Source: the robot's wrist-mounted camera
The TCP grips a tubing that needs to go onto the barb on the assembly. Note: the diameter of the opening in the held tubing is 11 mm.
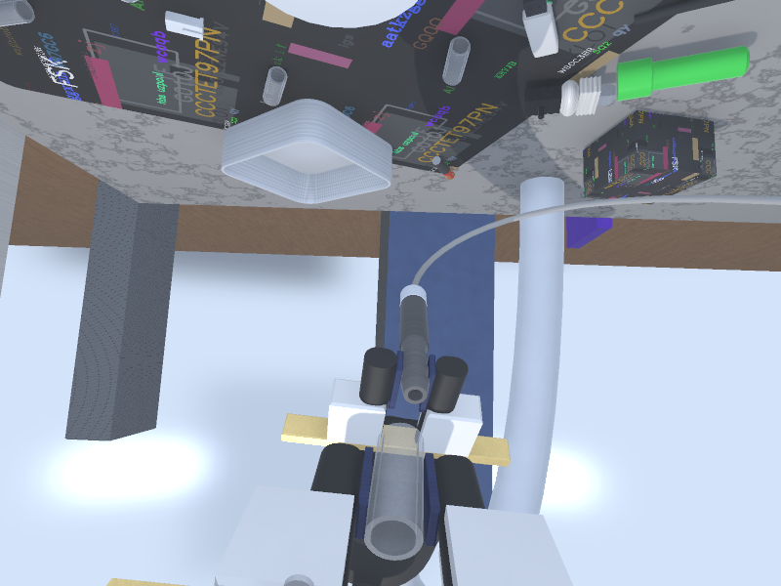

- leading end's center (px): [400, 441]
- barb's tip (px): [415, 395]
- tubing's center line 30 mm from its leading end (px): [394, 521]
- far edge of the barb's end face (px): [415, 403]
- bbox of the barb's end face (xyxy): [403, 386, 427, 403]
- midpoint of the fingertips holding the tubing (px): [397, 464]
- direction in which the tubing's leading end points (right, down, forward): [0.07, -0.36, 0.93]
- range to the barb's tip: 17.2 cm
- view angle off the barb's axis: 43°
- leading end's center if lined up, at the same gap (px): [416, 451]
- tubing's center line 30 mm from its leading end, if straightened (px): [399, 535]
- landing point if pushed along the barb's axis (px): [401, 385]
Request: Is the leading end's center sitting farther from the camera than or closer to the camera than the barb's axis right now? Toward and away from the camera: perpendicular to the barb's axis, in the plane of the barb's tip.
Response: closer
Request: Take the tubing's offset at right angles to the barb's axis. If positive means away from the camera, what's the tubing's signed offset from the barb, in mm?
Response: -4.4 mm
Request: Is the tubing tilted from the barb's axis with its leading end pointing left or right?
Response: right
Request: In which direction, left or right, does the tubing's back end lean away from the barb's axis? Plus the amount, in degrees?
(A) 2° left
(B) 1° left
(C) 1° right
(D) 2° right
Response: A
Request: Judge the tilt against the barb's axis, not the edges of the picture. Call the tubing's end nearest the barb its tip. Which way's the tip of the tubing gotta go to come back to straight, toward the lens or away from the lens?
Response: Toward
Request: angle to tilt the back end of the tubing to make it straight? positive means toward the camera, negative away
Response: -10°
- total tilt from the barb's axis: 10°
